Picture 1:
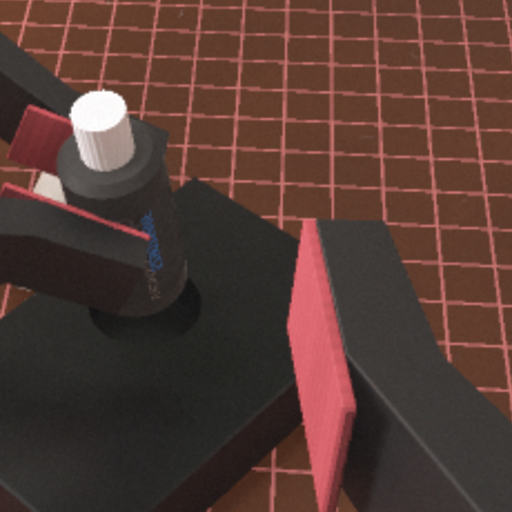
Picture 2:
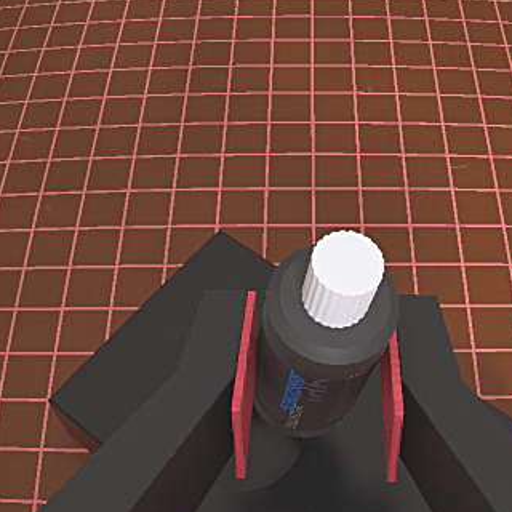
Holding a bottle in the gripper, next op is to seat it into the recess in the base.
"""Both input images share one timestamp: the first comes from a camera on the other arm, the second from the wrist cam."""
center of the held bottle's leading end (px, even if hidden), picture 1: (140, 282)
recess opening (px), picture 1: (144, 303)
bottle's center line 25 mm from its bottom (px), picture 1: (123, 214)
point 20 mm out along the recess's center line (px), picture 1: (143, 247)
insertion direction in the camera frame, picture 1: [0.02, 0.70, 0.71]
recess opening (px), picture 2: (242, 434)
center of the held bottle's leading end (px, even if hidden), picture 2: (301, 389)
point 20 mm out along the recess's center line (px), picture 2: (235, 398)
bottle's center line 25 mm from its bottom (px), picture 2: (317, 345)
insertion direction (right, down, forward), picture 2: [-0.05, 0.52, 0.85]
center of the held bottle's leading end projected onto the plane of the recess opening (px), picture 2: (302, 432)
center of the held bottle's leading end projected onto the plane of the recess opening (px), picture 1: (141, 346)

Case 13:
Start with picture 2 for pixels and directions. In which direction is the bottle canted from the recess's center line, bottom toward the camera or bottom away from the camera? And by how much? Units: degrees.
8 deg away

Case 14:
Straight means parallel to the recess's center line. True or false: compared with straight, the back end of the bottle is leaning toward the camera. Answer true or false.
true

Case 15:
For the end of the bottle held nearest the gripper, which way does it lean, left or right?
right

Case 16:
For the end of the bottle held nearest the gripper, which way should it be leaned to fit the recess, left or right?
left

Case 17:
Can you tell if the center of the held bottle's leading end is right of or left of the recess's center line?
right

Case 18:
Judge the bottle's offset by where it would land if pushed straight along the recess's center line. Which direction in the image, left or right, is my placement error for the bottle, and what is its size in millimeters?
Right, 14.5 mm
